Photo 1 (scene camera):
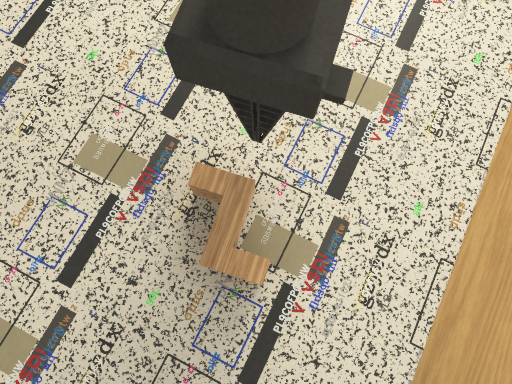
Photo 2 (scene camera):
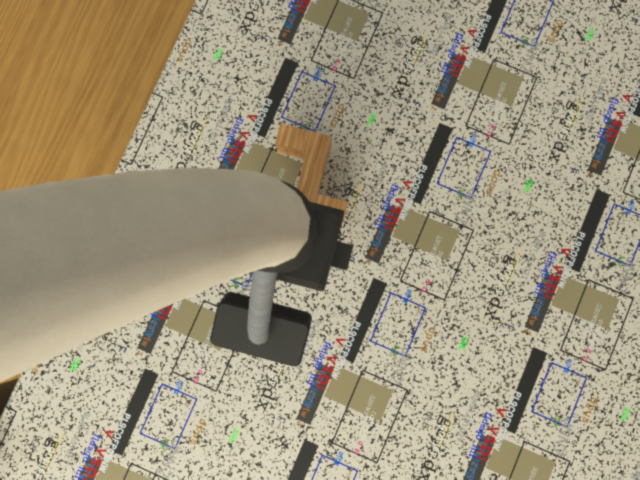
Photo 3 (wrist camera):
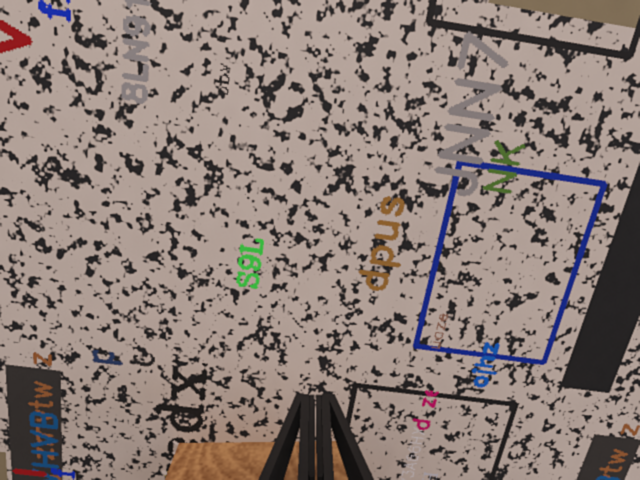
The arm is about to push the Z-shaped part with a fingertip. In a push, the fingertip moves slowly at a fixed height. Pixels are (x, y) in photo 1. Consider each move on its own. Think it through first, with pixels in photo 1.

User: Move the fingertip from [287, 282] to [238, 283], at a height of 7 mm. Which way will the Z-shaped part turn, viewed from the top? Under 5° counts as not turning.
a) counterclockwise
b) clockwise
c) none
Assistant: Center of mass: [229, 224]
Looking along the push, its line passes 45 mm left of the center of mass.
Pushing on the left turns it clockwise.
Answer: b

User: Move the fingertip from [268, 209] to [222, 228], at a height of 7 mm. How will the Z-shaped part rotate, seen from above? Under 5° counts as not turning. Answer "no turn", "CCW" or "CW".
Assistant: Center of mass: [229, 224]
Looking along the push, its line passes 1 mm right of the center of mass.
The fingertip meets that side 41° from head-on, so it slides along it, and the force ends up right of the center of mass.
That turns it counterclockwise.
Answer: CCW

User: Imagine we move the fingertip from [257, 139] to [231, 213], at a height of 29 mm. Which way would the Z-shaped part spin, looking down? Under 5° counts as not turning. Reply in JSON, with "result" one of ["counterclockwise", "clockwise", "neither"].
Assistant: Center of mass: [229, 224]
The line of the push goes through the center of mass.
That leaves almost no lever to turn it.
Answer: {"result": "neither"}

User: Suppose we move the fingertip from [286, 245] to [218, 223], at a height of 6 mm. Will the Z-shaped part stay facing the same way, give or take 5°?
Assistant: Center of mass: [229, 224]
The line of the push goes through the center of mass.
That leaves almost no lever to turn it.
Answer: Yes.

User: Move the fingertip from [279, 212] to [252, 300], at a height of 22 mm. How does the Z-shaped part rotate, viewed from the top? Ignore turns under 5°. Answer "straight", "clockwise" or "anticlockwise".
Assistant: Center of mass: [229, 224]
Looking along the push, its line passes 35 mm left of the center of mass.
Pushing on the left turns it clockwise.
Answer: clockwise
